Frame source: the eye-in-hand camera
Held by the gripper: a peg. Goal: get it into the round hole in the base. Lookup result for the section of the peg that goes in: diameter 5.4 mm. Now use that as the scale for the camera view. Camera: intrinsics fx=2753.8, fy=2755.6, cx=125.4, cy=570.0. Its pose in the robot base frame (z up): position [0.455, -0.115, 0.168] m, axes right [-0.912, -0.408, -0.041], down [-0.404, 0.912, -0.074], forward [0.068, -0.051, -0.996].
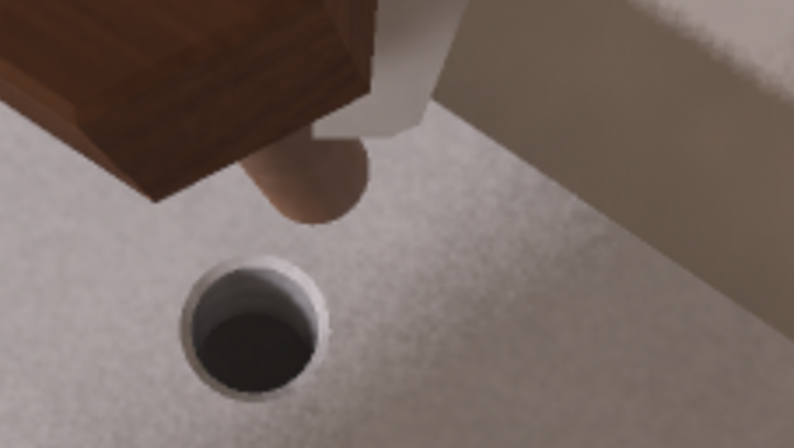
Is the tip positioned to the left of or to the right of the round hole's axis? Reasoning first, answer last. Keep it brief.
Tip at (316, 173), round hole at (254, 328)
Gap along the axis ≈ 14.7 mm
Pushed straight in, it lands at (309, 231)
Its miss has a component of 55.2 px right
Scale that way ≈ 18.16 px/mm
Offset = 55.2 / 18.16 = 3.0 mm
Final answer: right

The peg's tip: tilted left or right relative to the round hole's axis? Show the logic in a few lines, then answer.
Tip at (316, 173)
30 mm back along its center line: (209, 18)
If it were straight, that would be at (338, 5)
The difference has a component of 128.2 px left
At about 25.59 px/mm, that's 128.2 / 25.59 = 5.0 mm
Its upper end leans asin(5.0 / 30) = 10° that way, so its tip points right
Final answer: right

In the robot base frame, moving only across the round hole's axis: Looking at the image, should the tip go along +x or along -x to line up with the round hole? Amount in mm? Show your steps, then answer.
Move right ≈ -3.0 mm, along [-0.91, -0.41, 0.00]
Move toward the bottom of the picture ≈ 5.4 mm, along [-0.41, 0.91, 0.00]
x: -3.0 × -0.91 + 5.4 × -0.41 = 0.5 mm
Final answer: 0.5 mm +x

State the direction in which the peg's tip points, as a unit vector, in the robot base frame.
[-0.15, -0.08, -0.99]

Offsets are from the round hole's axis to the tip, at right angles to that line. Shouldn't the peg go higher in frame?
No

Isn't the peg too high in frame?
Yes

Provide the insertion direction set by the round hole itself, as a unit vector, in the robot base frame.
[0.00, 0.00, -1.00]

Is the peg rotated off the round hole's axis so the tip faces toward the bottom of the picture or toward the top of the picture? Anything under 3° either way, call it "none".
none

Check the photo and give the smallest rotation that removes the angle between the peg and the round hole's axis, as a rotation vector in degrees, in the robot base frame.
[4, -9, 0]
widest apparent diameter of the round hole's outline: 128 px
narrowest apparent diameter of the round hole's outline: 126 px
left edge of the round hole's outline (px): (190, 328)
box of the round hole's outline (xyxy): [190, 265, 318, 391]
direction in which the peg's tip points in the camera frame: [0.21, 0.06, 0.98]
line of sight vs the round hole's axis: 9°
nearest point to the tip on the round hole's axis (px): (256, 280)
